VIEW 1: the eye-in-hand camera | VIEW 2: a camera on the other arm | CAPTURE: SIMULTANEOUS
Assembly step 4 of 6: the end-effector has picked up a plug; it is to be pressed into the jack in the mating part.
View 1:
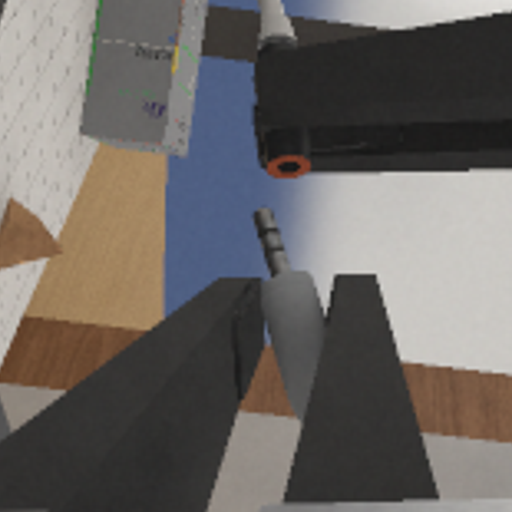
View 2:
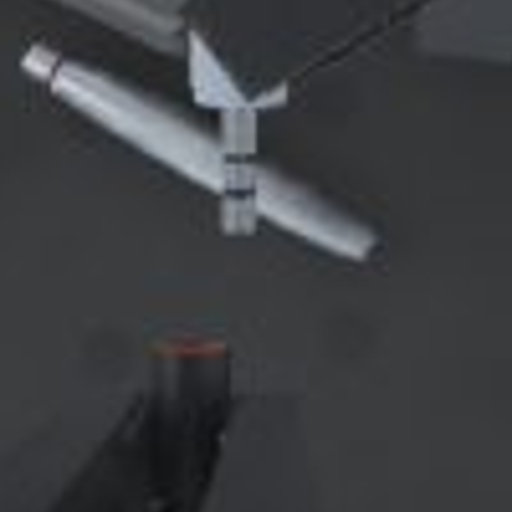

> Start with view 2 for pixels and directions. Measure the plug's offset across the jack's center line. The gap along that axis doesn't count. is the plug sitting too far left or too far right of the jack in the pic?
too far right
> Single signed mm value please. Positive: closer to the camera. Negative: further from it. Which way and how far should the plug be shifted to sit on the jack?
5.1
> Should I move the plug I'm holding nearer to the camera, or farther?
I should move it nearer.
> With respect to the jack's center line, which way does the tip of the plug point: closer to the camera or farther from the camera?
Farther
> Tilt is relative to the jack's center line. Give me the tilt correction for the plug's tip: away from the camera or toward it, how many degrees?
Toward the camera, 11°
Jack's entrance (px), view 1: [288, 167]
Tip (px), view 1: [261, 211]
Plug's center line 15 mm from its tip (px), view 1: [286, 290]
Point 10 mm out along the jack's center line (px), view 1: [293, 217]
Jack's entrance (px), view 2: [190, 347]
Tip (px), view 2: [239, 234]
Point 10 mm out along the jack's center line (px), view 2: [190, 246]
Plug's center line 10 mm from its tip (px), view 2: [239, 138]
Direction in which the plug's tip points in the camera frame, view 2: [-0.02, 0.96, 0.26]
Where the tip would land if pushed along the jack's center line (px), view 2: [239, 340]
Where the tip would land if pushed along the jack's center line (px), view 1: [257, 155]
